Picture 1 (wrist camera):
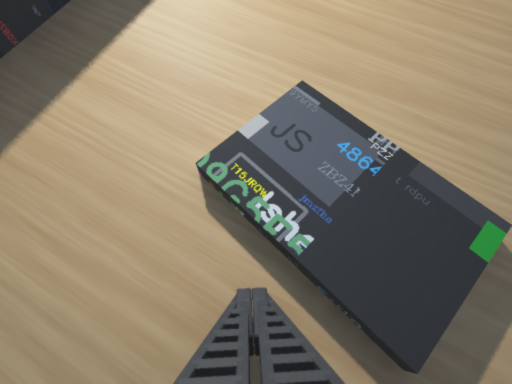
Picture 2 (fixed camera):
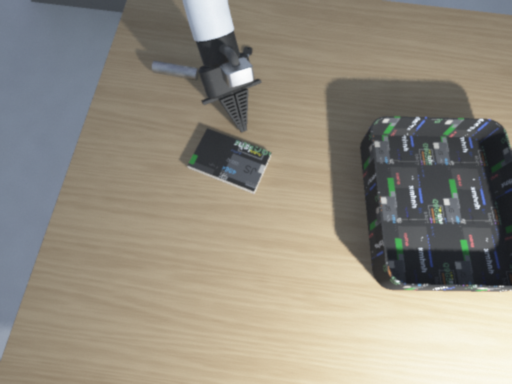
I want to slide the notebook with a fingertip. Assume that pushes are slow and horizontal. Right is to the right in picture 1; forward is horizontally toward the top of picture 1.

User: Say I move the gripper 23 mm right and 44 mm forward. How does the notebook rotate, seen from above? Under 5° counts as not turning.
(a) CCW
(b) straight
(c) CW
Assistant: c
